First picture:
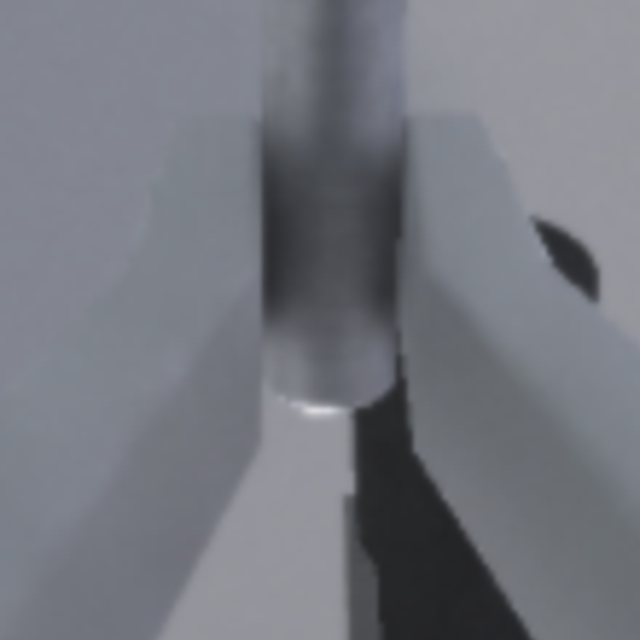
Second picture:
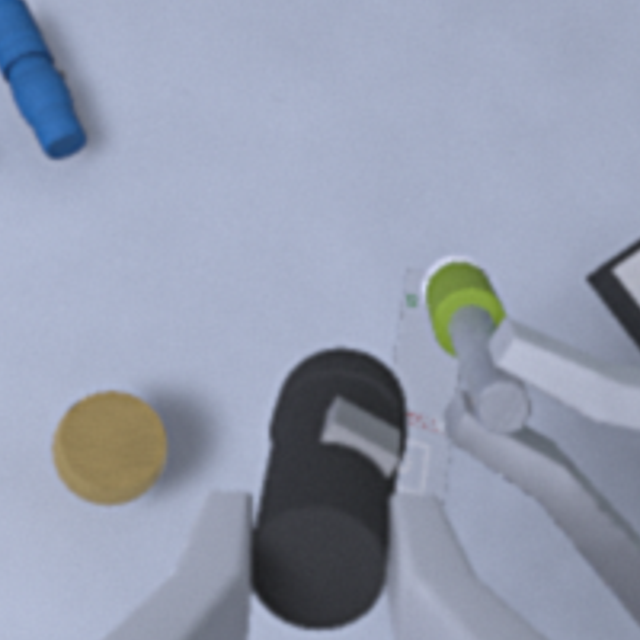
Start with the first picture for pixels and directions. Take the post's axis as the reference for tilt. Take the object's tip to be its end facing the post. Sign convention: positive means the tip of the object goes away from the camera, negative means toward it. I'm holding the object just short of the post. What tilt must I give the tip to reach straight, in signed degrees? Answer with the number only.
3
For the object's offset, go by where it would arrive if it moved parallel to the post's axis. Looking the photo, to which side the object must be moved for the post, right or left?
Left
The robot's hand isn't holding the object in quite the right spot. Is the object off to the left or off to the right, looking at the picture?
It's off to the right.
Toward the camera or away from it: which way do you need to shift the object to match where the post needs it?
Toward
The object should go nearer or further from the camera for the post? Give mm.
Nearer, 24 mm.
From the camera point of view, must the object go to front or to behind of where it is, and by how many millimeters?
To front, 24 mm
